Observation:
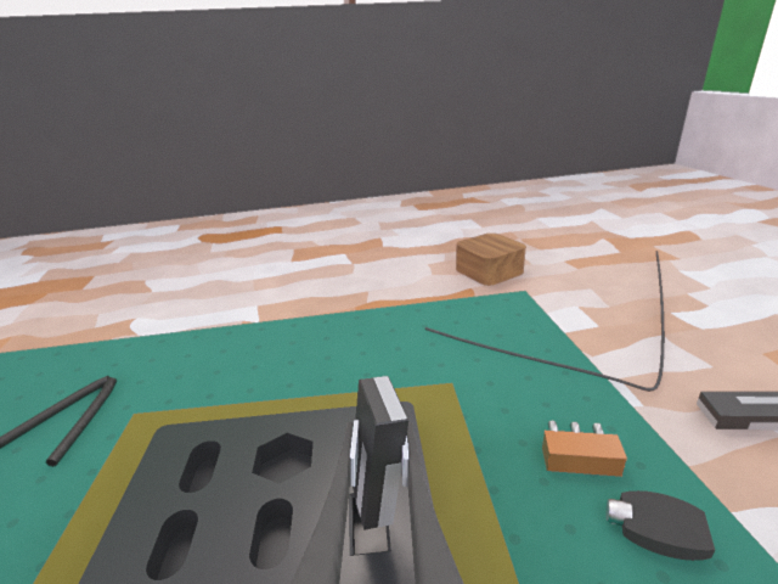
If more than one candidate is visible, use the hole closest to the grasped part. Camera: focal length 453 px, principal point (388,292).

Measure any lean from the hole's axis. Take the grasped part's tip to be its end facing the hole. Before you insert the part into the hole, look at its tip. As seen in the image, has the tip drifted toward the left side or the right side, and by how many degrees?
The left side, 9 degrees
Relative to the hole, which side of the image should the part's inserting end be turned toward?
Right
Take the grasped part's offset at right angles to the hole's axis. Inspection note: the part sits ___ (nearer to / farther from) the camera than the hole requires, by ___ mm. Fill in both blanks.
Nearer to, 1.4 mm
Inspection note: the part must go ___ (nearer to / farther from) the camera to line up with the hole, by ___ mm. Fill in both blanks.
Farther from, 1.4 mm
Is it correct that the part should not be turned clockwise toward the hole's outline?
No
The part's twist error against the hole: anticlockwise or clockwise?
The twist error is anticlockwise.
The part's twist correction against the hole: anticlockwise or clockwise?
The twist correction is clockwise.
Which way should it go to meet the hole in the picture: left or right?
Left
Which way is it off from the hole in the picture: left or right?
Right
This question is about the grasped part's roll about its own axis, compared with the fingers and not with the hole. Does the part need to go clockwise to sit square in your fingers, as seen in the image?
Yes
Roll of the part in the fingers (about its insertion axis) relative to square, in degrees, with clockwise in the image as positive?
-16°
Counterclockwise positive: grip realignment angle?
-16°
